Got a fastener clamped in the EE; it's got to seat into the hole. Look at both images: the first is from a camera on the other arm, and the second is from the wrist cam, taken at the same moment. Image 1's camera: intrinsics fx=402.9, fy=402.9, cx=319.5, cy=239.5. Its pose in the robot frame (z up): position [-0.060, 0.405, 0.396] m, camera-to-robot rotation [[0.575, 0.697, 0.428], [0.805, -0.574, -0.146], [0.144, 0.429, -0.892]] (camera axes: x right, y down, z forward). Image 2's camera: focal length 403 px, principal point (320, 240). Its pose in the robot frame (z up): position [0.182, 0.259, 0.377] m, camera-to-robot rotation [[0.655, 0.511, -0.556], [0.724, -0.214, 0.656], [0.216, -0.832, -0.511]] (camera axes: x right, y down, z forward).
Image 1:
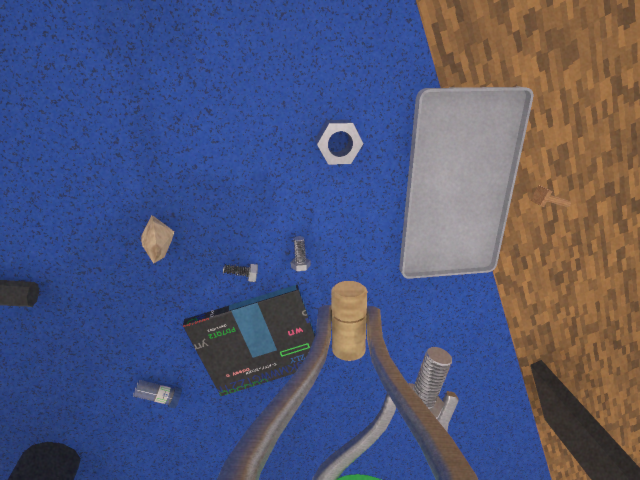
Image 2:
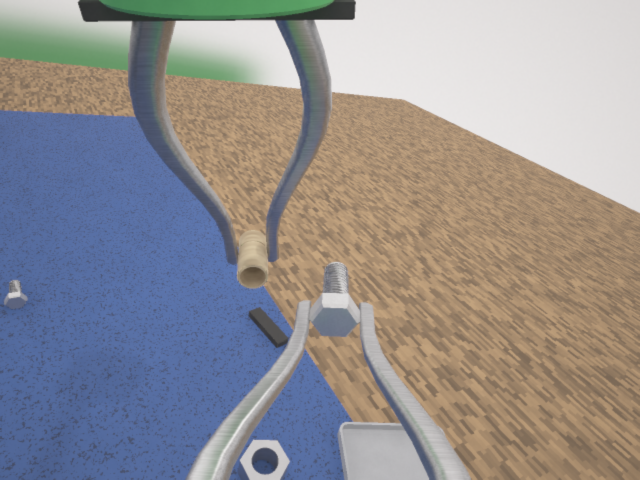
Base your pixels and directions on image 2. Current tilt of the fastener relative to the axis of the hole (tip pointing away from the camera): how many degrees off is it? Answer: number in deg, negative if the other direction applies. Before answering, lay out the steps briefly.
If it were straight, the fastener would be seen about 38° from end-on
It's seen about 37° from end-on
Its tail end leans 38 - 37 = 1° towards the camera, so its tip points away from the camera
Answer: 1

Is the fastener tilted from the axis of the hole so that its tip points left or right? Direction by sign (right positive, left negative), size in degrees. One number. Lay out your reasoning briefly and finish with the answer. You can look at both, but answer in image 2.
Tip at (336, 271)
30 mm back along its center line: (334, 313)
If it were straight, that would be at (348, 312)
The difference has a component of 13.0 px left
At about 2.31 px/mm, that's 13.0 / 2.31 = 5.6 mm
Its tail end leans asin(5.6 / 30) = 11° that way, so its tip points right
Answer: 11
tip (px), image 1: (439, 355)
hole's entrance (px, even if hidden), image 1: (348, 349)
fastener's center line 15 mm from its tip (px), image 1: (430, 379)
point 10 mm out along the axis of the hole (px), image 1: (348, 366)
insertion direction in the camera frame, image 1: [-0.02, -0.90, -0.43]
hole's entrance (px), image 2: (252, 277)
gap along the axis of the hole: 1.2 mm
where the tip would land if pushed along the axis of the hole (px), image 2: (335, 269)
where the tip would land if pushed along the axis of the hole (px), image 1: (439, 353)
